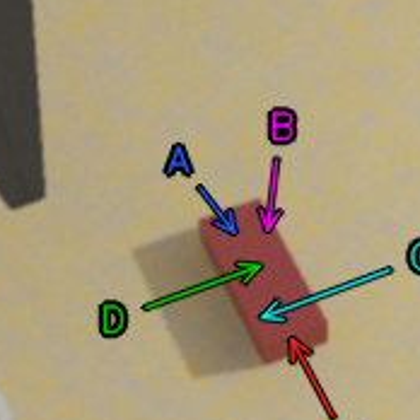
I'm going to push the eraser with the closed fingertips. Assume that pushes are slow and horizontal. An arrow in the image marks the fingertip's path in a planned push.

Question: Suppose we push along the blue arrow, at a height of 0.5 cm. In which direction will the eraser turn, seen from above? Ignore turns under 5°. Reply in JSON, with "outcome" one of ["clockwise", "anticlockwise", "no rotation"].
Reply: {"outcome": "no rotation"}
